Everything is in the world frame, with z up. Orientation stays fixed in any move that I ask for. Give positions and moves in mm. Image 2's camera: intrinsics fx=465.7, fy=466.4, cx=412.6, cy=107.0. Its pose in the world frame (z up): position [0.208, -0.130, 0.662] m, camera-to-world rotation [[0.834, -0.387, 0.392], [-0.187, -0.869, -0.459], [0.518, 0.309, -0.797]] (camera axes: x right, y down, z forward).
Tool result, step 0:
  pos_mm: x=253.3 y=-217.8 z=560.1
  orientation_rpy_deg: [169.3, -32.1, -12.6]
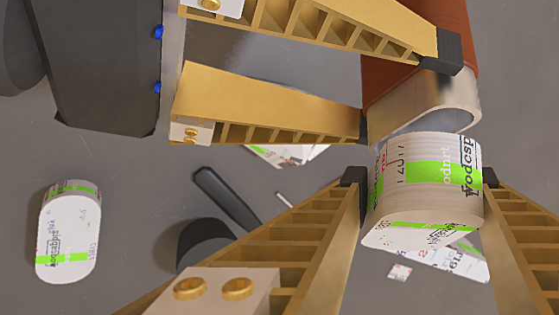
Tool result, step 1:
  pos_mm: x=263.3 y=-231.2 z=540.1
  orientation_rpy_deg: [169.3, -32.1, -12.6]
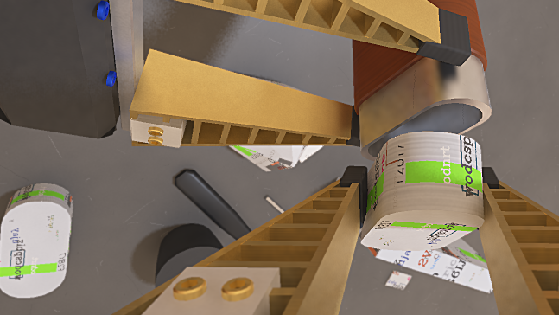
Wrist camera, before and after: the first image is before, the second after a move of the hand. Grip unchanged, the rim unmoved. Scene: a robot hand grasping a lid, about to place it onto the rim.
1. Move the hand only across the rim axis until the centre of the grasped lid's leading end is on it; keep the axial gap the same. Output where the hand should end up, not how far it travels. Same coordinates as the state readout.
x=265.8 y=-231.1 z=541.8
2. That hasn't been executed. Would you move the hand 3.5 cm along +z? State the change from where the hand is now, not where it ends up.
x=0.0 y=0.0 z=35.0
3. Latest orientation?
[169.3, -32.1, -12.6]
